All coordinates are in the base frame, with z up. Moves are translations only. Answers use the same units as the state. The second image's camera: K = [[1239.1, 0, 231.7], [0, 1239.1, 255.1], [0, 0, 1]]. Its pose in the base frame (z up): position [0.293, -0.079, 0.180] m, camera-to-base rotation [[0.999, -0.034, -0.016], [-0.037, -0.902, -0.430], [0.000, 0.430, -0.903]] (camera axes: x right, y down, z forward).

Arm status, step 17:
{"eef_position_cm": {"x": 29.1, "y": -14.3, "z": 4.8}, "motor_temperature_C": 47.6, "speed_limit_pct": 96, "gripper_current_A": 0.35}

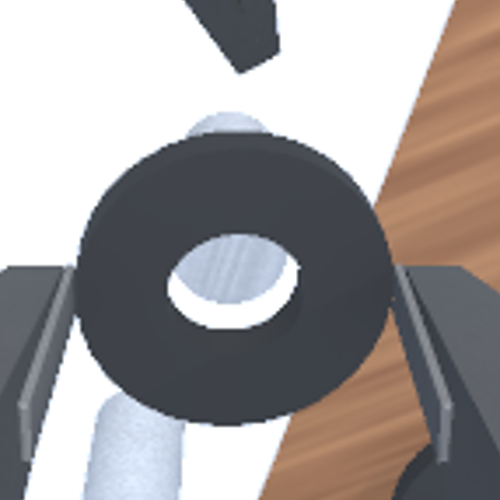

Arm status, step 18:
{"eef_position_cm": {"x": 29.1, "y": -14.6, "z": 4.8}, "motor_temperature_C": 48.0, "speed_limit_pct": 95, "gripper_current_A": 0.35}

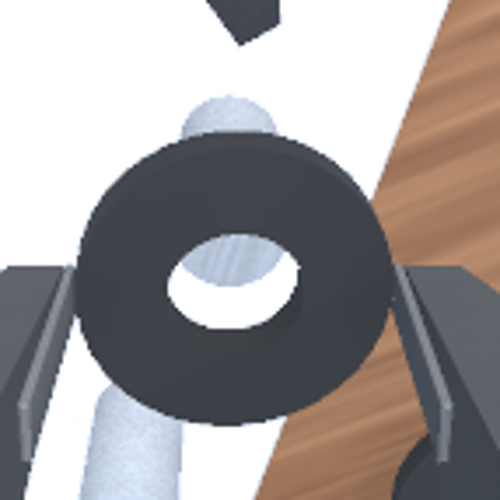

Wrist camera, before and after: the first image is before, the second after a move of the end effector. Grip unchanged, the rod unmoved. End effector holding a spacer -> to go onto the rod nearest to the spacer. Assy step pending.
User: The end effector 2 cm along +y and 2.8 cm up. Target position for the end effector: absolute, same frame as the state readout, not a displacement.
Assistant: {"x": 29.1, "y": -12.6, "z": 7.6}

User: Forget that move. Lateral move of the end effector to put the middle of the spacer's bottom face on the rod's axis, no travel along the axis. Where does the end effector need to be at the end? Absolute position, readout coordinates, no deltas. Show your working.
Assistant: Now at {"x": 29.1, "y": -14.6, "z": 4.8}
Move by {"x": 0.0, "y": 0.2, "z": 0.0}
x: 29.1 + 0.0 = 29.1
y: -14.6 + 0.2 = -14.4
z: 4.8 + 0.0 = 4.8
Final answer: {"x": 29.1, "y": -14.4, "z": 4.8}
